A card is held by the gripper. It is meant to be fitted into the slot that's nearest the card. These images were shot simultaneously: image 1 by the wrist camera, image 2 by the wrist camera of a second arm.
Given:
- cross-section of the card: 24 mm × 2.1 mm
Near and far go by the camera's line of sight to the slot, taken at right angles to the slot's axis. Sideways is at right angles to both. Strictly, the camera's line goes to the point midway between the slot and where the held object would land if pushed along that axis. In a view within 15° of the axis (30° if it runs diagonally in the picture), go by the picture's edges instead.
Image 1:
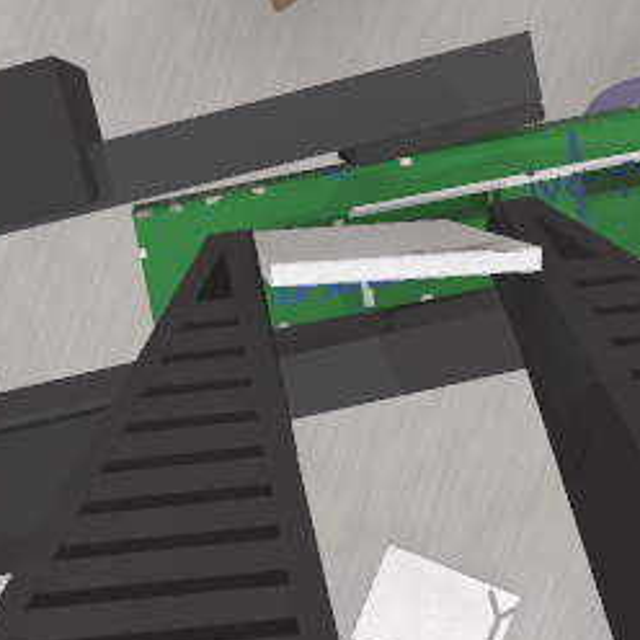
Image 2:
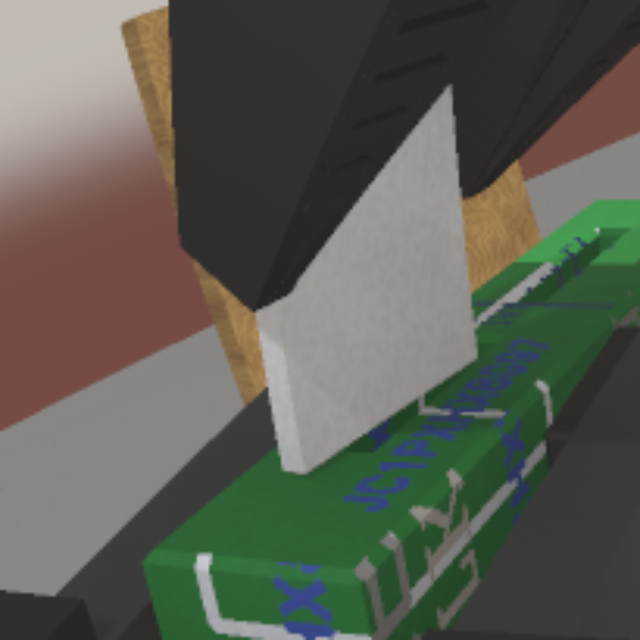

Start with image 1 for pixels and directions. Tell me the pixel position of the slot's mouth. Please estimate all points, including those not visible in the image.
(397, 221)
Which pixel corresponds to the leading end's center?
(342, 234)
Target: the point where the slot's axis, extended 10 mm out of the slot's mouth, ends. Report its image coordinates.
(418, 229)
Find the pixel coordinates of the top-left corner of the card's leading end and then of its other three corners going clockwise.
(240, 232), (445, 219), (445, 237), (241, 249)
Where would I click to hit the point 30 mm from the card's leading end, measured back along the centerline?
(401, 265)
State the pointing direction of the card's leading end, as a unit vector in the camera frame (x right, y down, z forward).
[0.03, -0.17, 0.98]
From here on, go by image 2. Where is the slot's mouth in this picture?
(422, 386)
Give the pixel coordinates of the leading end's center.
(387, 411)
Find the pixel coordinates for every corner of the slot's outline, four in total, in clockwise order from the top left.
(335, 447), (468, 335), (498, 335), (369, 449)
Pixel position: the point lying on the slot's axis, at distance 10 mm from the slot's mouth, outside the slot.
(407, 266)
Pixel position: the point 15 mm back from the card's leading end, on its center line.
(361, 219)
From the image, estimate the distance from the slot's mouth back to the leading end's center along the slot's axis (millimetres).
1 mm
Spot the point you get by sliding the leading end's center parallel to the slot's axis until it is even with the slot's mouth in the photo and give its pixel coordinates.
(388, 418)
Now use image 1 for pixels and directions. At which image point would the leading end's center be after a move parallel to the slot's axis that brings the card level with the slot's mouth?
(342, 234)
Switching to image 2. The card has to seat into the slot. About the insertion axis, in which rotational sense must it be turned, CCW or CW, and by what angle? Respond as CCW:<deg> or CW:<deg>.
CCW:8
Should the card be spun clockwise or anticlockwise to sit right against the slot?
anticlockwise
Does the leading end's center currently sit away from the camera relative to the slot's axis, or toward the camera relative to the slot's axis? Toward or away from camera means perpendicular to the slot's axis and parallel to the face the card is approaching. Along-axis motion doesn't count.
toward
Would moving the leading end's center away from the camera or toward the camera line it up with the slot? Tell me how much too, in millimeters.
away, 6 mm
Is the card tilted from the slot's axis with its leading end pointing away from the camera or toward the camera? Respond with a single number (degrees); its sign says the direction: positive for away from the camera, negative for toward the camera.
0
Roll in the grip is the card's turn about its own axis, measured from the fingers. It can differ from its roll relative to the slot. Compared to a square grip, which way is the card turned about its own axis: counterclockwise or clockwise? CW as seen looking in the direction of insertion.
clockwise
